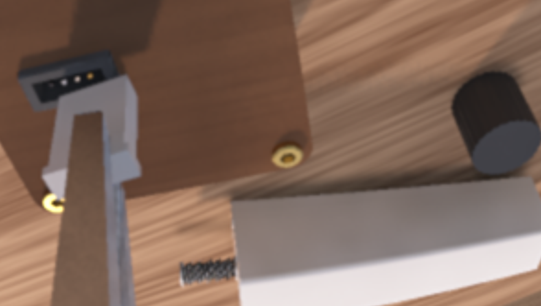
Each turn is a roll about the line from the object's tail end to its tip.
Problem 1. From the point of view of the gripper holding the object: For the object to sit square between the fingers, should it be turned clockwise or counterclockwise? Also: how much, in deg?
13° clockwise

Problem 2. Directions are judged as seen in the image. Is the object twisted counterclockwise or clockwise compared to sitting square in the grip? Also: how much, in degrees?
13° counterclockwise

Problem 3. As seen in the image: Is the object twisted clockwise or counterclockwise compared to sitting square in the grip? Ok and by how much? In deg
13° counterclockwise
